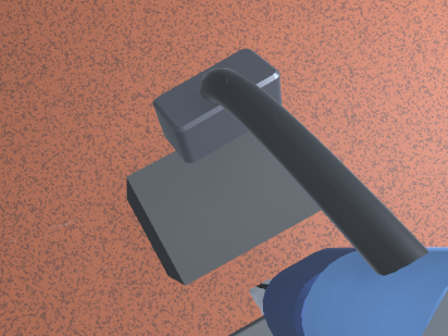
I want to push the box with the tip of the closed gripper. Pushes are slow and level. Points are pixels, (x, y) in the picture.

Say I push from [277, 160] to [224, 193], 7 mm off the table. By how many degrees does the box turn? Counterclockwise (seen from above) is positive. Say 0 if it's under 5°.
0
